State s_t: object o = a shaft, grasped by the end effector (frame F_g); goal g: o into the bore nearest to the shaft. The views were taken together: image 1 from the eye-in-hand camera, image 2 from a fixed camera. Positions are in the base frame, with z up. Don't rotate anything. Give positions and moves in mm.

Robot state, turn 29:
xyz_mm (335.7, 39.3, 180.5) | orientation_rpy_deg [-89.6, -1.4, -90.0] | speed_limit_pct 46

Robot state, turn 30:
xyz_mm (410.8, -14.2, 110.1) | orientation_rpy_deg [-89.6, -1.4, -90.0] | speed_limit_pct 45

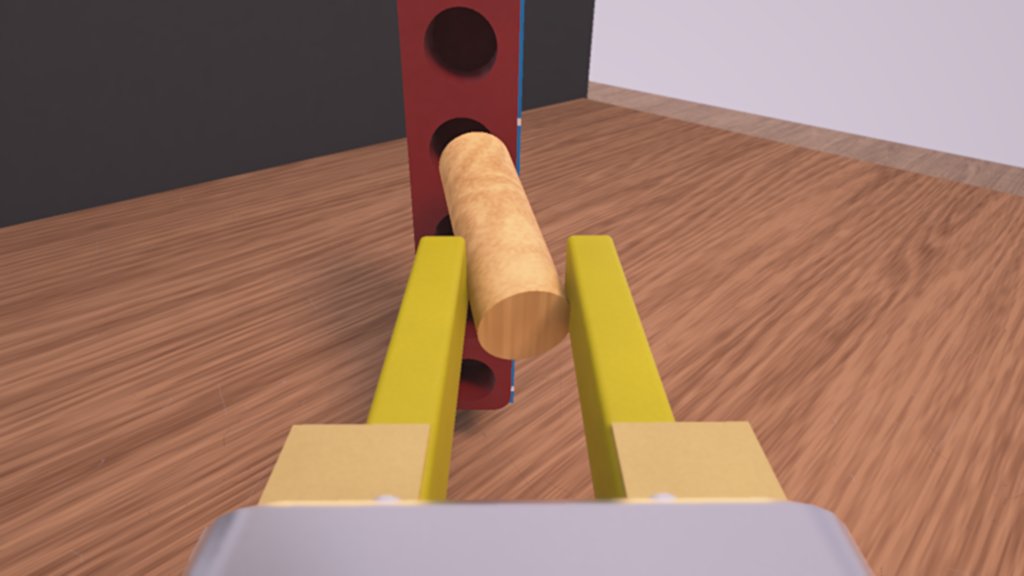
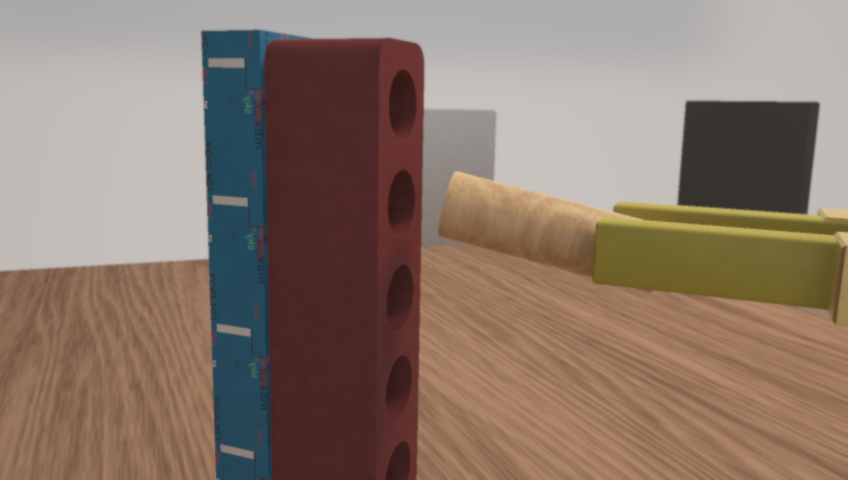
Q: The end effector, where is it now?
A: (410.8, -14.2, 110.1)
